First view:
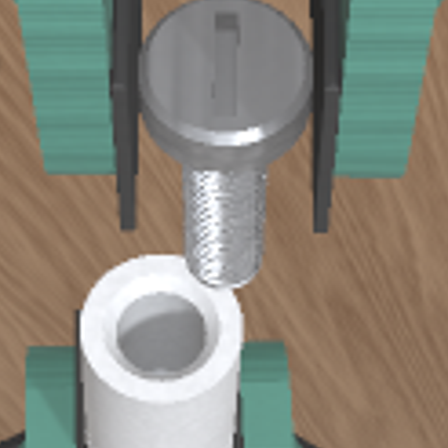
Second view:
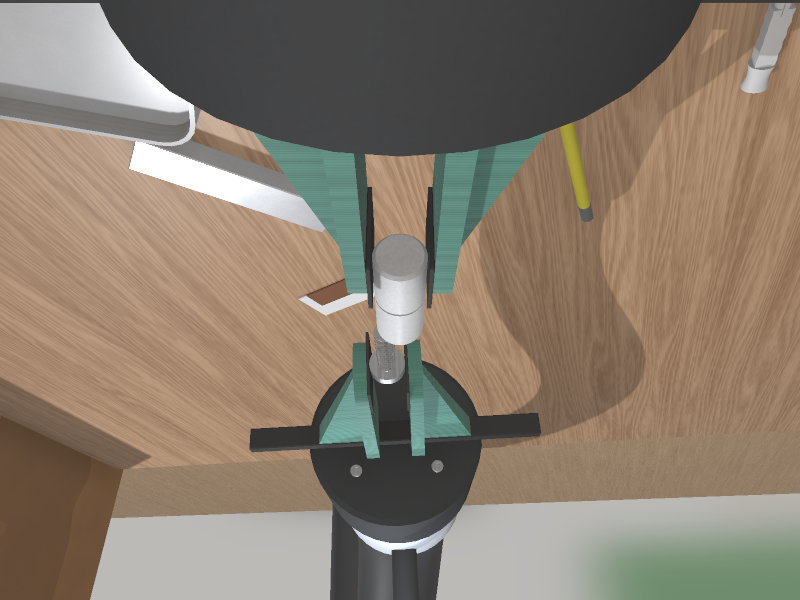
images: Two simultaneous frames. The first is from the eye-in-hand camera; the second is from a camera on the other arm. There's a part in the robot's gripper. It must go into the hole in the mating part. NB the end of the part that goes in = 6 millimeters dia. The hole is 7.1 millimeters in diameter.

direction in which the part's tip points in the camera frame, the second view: [-0.03, -0.47, -0.88]
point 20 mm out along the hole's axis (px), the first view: [163, 207]
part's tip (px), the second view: [383, 332]
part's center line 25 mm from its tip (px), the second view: [387, 365]

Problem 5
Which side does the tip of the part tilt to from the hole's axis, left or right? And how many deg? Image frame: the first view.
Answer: right, 1 degree
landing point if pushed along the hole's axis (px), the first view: [220, 306]
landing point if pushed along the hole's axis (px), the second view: [382, 318]
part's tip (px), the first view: [224, 256]
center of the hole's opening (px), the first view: [161, 327]
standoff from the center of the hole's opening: 8.7 mm

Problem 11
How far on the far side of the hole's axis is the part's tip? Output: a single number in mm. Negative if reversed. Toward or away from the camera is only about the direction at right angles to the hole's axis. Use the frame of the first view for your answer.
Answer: 2.0

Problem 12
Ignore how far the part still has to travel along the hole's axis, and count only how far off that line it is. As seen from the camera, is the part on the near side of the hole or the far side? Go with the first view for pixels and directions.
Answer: far
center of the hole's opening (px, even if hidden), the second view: [399, 323]

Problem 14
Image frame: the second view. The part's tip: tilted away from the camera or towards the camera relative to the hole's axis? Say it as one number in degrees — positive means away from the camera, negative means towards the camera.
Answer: 0
